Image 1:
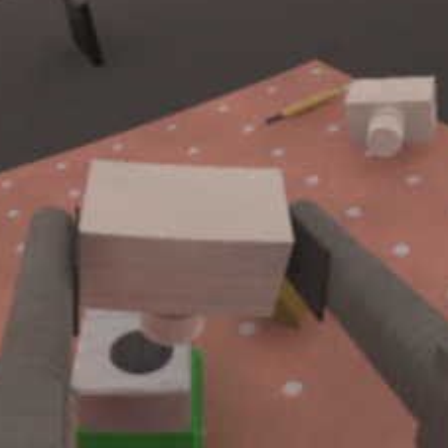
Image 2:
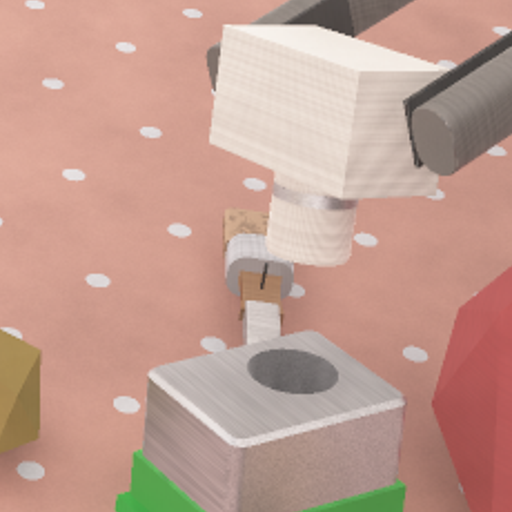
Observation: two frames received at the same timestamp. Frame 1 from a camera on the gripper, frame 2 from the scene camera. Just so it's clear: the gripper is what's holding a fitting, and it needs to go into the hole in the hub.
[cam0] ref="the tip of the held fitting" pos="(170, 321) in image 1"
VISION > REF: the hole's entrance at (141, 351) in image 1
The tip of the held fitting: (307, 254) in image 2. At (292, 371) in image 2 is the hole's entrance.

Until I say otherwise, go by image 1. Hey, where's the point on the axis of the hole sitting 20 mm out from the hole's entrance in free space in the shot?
(137, 311)

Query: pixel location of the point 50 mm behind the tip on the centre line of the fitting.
(186, 205)

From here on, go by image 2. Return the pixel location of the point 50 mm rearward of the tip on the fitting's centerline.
(334, 54)

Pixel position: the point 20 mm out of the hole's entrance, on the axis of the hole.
(300, 297)

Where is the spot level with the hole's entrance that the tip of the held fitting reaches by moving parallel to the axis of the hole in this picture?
(297, 342)

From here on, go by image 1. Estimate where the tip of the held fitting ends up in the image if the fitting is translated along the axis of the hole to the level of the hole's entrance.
(173, 371)

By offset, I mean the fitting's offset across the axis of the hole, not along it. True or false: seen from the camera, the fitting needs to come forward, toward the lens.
False

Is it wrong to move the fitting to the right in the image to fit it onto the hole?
Yes

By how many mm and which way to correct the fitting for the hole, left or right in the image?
10.2 mm left

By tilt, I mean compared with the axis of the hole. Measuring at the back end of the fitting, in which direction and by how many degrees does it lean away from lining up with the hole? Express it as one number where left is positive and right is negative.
-6°

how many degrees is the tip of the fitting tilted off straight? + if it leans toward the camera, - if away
-9°

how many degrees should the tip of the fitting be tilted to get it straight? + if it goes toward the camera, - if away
+9°

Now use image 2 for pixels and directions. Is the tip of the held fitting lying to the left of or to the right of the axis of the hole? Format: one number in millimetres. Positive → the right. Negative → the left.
0.5

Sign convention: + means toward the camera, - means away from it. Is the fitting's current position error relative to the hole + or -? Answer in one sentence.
The error is -.

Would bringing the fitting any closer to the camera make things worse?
No
